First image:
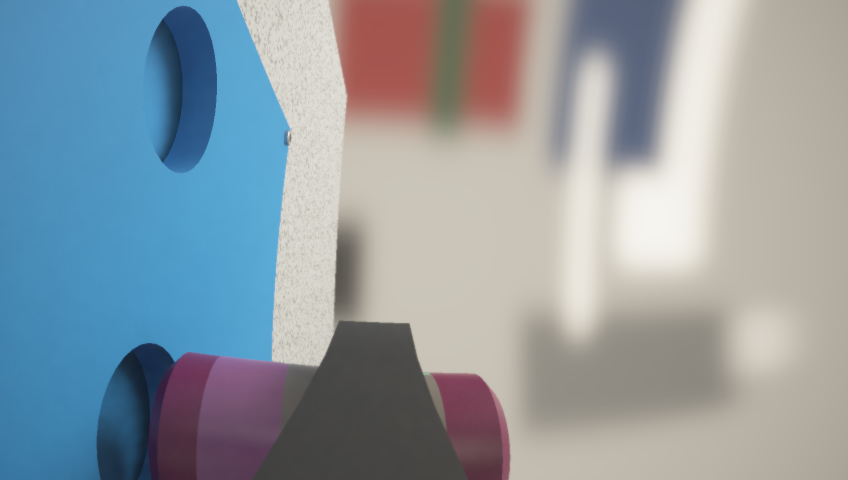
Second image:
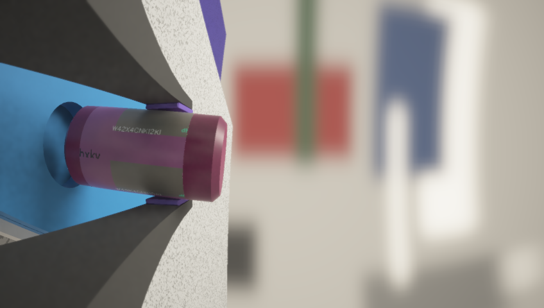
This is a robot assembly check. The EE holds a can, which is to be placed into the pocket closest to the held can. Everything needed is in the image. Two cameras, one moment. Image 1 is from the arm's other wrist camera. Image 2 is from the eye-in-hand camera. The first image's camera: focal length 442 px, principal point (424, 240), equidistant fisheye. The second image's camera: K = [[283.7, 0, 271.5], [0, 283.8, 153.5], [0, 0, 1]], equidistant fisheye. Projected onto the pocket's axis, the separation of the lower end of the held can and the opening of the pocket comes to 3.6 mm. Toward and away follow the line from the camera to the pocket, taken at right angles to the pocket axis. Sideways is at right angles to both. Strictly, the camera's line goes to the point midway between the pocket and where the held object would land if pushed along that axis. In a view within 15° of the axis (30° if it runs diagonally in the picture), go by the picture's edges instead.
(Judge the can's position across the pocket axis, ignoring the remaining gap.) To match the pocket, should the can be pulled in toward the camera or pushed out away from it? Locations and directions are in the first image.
Pulled in

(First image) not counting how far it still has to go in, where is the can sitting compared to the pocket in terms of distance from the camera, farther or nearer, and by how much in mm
farther, 1.0 mm

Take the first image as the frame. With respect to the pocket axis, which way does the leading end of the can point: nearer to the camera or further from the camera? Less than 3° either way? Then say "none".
Nearer

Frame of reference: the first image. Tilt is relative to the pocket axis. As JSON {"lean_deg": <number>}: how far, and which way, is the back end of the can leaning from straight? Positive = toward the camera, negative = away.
{"lean_deg": -9}

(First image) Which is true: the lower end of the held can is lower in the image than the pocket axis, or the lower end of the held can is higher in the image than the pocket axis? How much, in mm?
Higher, 0.9 mm

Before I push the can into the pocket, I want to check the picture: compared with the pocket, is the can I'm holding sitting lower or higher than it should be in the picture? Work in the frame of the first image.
higher
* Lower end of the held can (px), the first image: (173, 433)
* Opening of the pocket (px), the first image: (149, 435)
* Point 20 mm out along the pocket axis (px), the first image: (275, 454)
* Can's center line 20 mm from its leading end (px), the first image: (304, 449)
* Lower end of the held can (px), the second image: (82, 144)
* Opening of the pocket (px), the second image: (71, 144)
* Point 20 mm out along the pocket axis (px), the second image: (121, 144)
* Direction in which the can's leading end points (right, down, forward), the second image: [-0.99, -0.10, -0.11]
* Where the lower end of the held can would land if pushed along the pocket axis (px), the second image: (74, 145)
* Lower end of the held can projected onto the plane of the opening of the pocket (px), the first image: (152, 429)

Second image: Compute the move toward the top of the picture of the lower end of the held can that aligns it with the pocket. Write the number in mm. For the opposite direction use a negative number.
0.1
